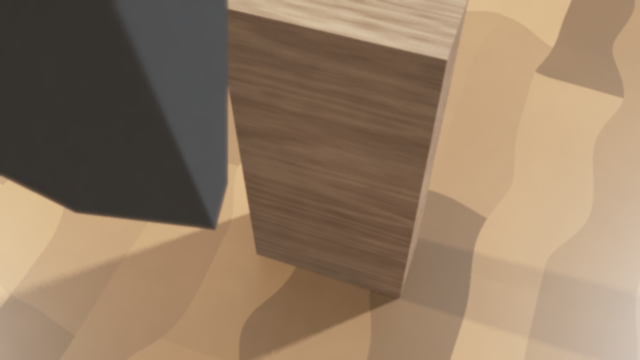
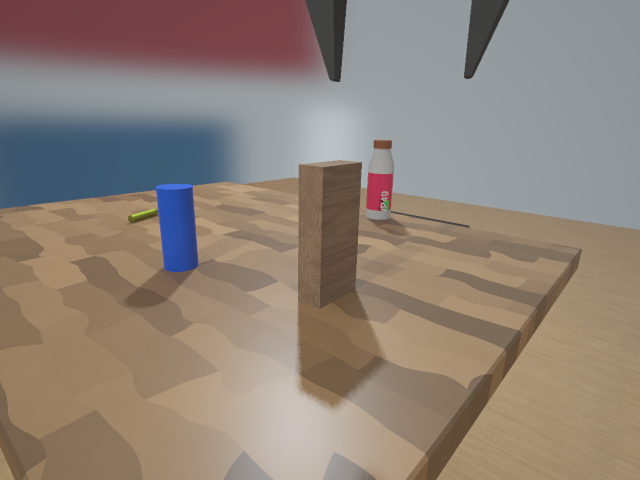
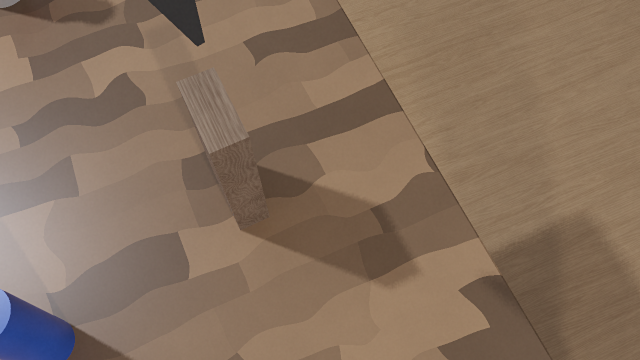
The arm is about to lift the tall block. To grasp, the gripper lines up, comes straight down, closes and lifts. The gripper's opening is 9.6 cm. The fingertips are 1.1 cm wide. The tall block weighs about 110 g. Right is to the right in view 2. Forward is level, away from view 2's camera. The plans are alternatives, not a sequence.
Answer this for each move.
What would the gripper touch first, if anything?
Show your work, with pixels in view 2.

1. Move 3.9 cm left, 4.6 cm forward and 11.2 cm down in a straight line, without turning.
Path of the gripper's tip: [396, 80] to [336, 212]
Height above the table: 18.7 cm to 7.6 cm
Nothing is in the way.
Answer: Nothing

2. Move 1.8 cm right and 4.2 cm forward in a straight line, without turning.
Path of the gripper's tip: [396, 80] to [408, 85]
Height above the table: 18.7 cm to 18.7 cm
Nothing is in the way.
Answer: Nothing

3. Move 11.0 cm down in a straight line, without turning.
Path of the gripper's tip: [396, 80] to [385, 223]
Height above the table: 18.7 cm to 7.8 cm
After 6.5 cm, a finger hits the tall block at [332, 165].
Answer: The tall block

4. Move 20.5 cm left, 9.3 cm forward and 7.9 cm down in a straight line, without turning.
Path of the gripper's tip: [396, 80] to [173, 167]
Height above the table: 18.7 cm to 10.8 cm
Nothing is in the way.
Answer: Nothing
